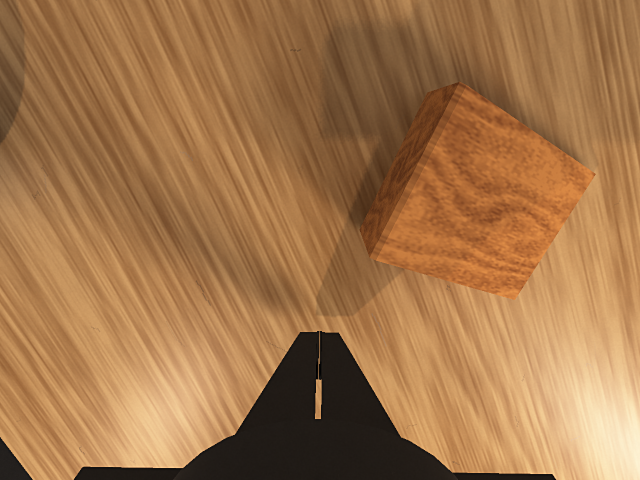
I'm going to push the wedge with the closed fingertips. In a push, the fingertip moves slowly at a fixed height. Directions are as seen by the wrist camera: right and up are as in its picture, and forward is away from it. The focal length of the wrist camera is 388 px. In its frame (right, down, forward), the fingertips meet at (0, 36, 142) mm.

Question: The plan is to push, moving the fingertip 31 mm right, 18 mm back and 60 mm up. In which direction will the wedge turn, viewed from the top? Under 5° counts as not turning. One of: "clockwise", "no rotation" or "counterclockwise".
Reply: clockwise

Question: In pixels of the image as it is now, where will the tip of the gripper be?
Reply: (414, 167)

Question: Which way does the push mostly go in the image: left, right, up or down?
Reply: up

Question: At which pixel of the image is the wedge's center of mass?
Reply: (460, 197)

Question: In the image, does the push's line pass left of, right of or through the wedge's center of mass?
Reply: Left of it
